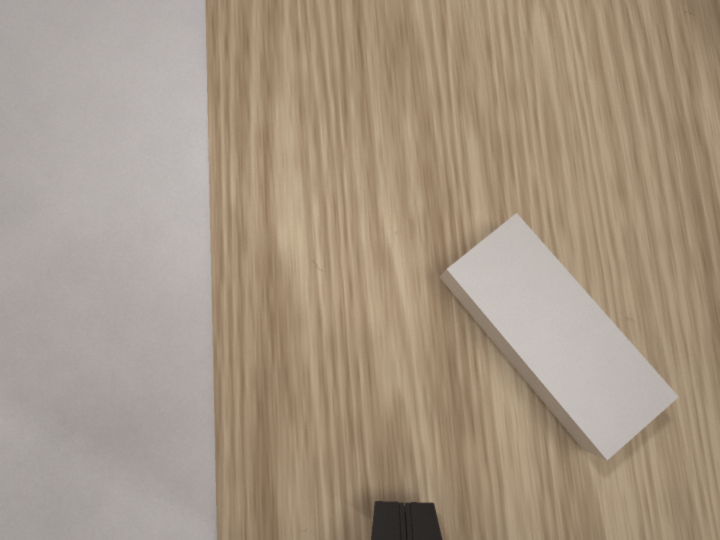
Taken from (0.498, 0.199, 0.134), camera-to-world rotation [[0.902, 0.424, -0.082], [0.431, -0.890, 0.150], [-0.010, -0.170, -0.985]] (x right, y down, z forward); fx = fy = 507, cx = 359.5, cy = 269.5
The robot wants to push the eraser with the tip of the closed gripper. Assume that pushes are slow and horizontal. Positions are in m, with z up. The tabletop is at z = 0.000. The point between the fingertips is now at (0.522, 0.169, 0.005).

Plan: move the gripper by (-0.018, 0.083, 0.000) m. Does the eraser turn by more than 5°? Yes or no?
Yes
